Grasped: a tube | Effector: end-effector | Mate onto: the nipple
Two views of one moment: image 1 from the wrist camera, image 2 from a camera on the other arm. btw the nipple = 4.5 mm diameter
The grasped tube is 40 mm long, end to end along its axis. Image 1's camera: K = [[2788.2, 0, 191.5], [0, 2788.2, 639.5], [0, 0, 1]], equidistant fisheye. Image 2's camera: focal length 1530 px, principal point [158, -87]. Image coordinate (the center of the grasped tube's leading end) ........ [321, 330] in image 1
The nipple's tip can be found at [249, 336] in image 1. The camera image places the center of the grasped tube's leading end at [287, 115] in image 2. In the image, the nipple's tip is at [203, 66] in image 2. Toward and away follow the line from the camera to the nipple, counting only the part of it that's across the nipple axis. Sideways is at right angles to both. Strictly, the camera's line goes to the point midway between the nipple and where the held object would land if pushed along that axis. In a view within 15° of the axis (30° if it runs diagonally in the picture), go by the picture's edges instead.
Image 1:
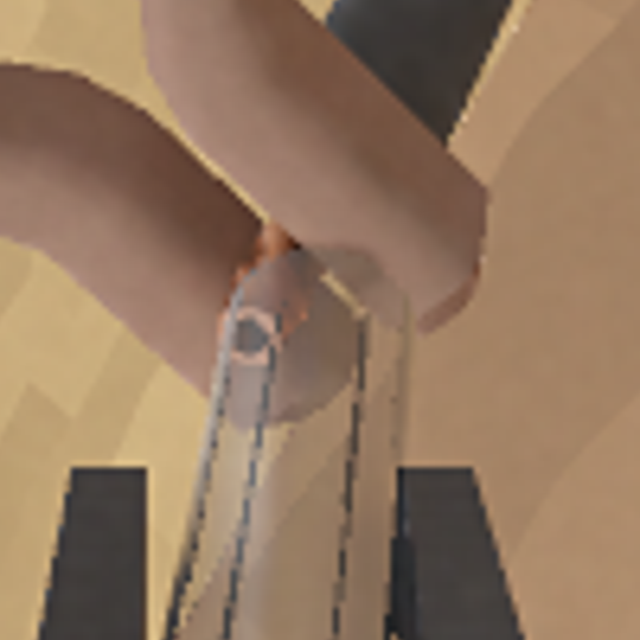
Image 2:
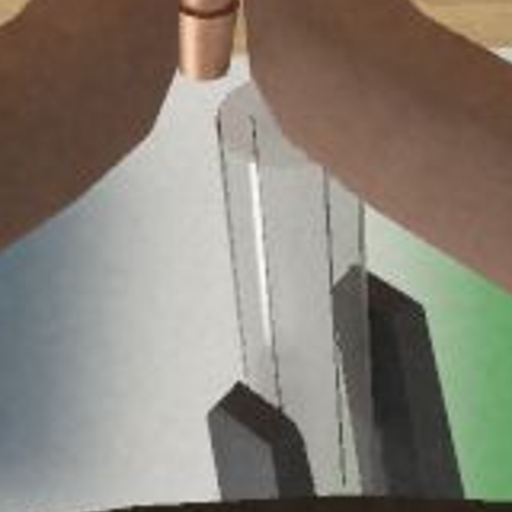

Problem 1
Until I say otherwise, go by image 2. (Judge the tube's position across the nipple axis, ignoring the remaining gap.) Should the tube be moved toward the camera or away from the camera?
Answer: toward the camera
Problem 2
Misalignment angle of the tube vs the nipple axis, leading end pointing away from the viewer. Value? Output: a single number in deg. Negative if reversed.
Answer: -7
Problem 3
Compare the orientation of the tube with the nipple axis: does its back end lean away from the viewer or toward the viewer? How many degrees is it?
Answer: Away, 7°
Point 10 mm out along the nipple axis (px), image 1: [201, 426]
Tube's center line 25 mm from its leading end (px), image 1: [284, 597]
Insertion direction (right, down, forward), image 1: [0.26, -0.55, 0.80]
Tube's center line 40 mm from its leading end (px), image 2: [315, 478]
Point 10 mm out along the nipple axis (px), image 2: [199, 187]
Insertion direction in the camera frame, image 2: [0.01, -0.88, -0.47]
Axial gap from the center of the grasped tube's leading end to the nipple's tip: 4.5 mm
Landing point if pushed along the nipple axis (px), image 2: [290, 59]
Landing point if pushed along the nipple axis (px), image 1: [340, 291]
